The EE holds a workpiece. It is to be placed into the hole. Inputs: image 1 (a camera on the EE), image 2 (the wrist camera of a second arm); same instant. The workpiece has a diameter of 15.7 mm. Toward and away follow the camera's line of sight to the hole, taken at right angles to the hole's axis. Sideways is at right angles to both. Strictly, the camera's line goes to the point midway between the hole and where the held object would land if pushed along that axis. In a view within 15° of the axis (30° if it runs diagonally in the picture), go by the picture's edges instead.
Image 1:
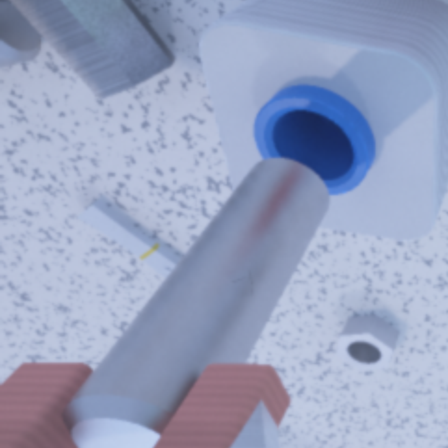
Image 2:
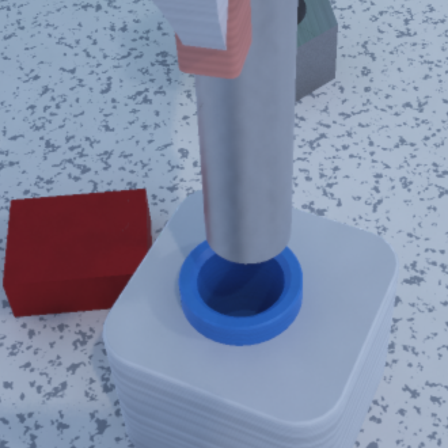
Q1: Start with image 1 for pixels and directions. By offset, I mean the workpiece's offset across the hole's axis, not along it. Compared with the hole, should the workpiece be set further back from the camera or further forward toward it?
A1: Further forward
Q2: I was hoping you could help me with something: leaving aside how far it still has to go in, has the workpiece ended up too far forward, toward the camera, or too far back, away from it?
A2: back
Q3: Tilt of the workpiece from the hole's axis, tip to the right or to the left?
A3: left
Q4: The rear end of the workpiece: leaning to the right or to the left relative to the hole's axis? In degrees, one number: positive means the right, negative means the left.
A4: 2
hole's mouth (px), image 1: (311, 149)
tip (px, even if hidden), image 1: (292, 186)
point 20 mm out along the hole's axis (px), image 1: (273, 199)
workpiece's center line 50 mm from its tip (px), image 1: (170, 375)
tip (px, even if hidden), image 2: (248, 238)
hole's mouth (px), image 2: (240, 276)
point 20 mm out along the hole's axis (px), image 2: (236, 209)
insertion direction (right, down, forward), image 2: [0.03, 0.65, 0.76]
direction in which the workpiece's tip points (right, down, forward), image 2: [0.01, 0.68, 0.74]
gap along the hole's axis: 12.3 mm
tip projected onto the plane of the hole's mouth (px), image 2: (250, 278)
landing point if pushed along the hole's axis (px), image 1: (314, 157)
